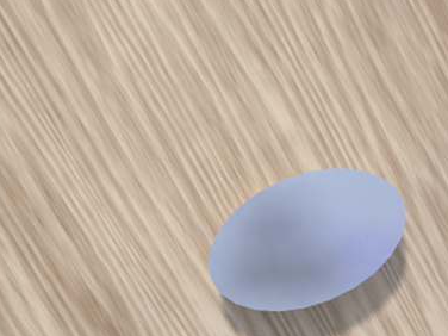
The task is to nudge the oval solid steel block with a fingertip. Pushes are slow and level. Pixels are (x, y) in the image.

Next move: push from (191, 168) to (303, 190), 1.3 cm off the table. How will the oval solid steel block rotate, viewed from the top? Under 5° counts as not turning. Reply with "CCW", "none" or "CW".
CW
